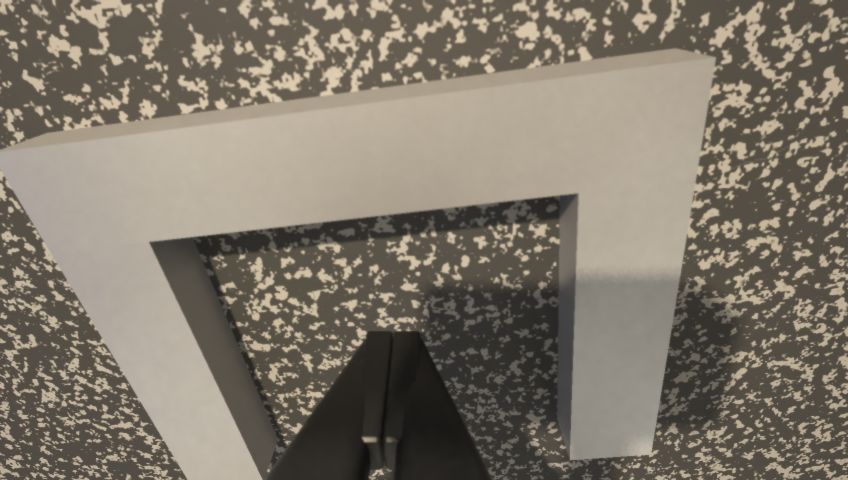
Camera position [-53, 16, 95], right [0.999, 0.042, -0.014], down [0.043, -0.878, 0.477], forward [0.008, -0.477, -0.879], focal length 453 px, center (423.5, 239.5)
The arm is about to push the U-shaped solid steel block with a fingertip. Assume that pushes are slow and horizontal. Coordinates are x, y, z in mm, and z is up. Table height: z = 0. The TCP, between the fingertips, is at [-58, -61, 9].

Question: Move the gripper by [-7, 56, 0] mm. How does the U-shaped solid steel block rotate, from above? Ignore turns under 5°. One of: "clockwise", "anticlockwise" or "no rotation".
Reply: no rotation

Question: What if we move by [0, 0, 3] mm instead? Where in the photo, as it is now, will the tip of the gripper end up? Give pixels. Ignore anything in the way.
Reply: [393, 352]
